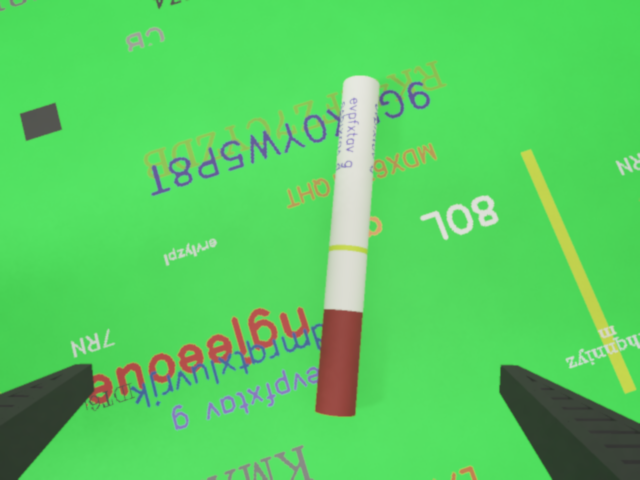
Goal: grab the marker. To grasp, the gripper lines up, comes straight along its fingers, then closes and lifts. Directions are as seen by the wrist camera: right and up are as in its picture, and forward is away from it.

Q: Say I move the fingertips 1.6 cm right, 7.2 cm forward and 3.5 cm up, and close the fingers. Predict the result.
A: It's held firmly, and lifts cleanly.

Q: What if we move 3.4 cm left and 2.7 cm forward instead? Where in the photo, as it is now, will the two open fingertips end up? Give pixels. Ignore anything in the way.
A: [29, 353] and [362, 353]

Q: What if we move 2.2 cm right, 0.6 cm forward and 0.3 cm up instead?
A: [181, 360] and [572, 361]

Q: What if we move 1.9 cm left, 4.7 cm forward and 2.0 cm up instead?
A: [103, 286] and [398, 286]

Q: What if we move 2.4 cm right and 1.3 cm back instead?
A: [169, 392] and [623, 394]

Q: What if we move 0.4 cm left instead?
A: [78, 377] and [484, 378]

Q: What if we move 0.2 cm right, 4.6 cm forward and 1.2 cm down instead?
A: [158, 373] and [456, 374]
